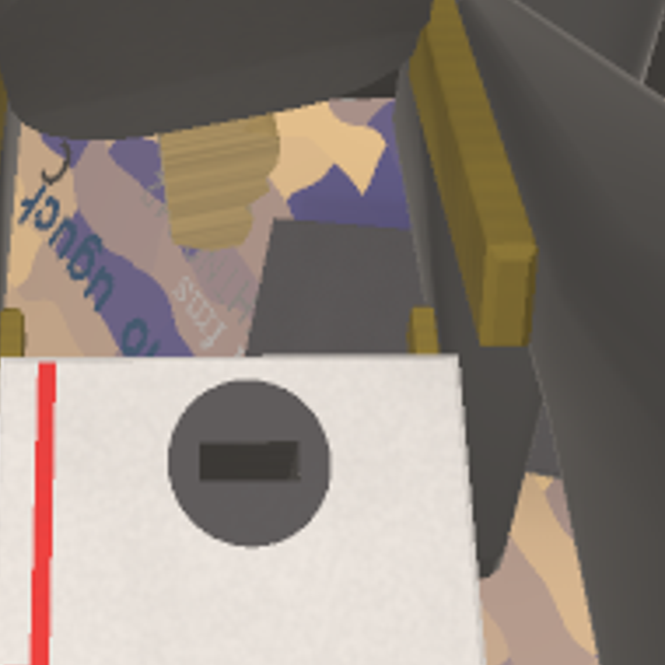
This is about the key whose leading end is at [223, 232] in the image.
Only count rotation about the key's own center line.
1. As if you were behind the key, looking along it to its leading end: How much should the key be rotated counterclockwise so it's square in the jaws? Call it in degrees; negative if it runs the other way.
-10
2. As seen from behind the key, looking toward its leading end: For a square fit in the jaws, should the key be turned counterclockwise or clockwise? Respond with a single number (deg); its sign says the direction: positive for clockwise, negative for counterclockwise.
+10
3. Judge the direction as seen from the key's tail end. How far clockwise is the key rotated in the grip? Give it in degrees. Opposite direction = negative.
-10
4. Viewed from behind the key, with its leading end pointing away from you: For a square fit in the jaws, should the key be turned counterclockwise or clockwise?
clockwise
